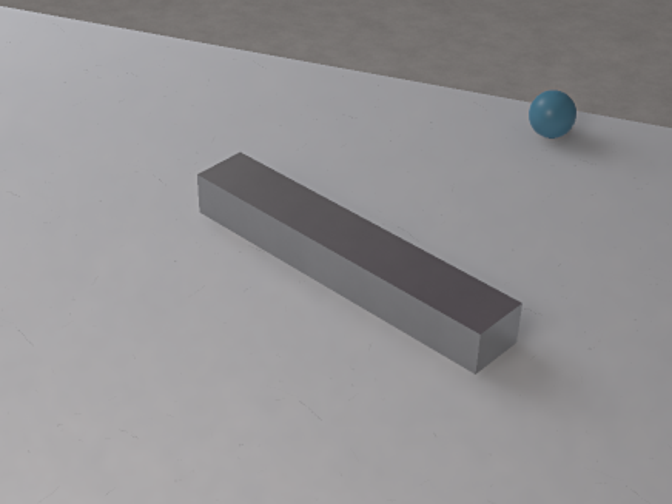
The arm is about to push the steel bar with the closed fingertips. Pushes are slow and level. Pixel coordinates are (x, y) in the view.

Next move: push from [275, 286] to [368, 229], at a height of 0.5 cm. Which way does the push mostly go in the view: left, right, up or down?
right

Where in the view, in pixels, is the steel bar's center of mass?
[348, 254]

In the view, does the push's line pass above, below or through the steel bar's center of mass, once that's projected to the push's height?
Above it

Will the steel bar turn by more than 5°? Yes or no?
Yes
